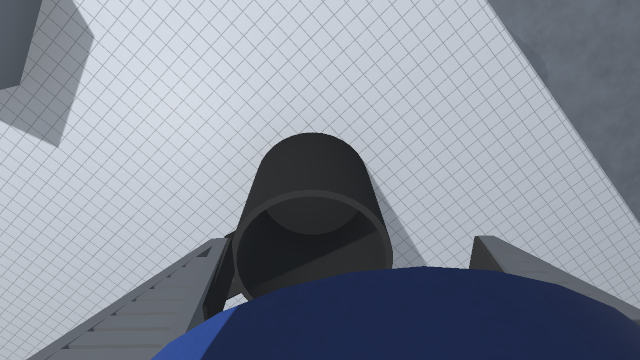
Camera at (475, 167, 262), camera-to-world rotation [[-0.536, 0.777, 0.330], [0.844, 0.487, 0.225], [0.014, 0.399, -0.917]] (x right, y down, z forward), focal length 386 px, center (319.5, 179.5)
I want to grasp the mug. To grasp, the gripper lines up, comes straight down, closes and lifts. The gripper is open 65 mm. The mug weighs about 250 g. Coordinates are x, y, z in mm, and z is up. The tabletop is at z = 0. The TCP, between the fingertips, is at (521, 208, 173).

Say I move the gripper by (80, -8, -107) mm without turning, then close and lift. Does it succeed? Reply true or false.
true
